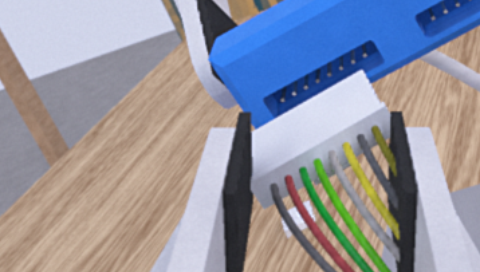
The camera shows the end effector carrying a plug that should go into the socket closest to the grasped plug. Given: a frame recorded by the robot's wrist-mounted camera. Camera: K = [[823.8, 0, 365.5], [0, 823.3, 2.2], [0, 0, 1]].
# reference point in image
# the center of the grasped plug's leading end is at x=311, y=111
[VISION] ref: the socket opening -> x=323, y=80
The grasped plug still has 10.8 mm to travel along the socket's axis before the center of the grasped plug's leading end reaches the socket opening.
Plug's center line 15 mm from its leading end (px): x=319, y=142
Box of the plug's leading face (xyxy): [247, 68, 374, 154]
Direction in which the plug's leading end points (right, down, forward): [-0.17, -0.25, 0.95]
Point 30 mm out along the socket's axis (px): x=321, y=144
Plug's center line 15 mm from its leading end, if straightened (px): x=309, y=146
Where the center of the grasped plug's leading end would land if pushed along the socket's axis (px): x=312, y=90

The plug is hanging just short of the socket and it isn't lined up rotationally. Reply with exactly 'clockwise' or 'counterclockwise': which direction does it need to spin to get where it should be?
counterclockwise

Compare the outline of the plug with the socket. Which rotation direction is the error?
Clockwise

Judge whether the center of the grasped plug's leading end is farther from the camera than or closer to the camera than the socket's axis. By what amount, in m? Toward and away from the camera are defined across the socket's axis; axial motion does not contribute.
0.0025 m farther

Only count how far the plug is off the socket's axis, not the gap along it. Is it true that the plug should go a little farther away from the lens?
No

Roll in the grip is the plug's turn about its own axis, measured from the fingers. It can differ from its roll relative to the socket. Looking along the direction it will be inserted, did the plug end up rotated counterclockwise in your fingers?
Yes

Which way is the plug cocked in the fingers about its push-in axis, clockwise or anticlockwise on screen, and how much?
anticlockwise, 29°

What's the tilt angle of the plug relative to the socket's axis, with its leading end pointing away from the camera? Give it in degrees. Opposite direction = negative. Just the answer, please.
3

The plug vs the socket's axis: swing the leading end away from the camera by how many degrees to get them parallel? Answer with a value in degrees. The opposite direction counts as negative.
-3

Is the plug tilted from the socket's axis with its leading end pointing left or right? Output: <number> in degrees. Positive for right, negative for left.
-8

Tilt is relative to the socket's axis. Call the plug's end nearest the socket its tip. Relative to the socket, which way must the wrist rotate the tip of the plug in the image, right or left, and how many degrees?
Right, 8 degrees

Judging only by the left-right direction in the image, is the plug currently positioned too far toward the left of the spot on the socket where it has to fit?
Yes
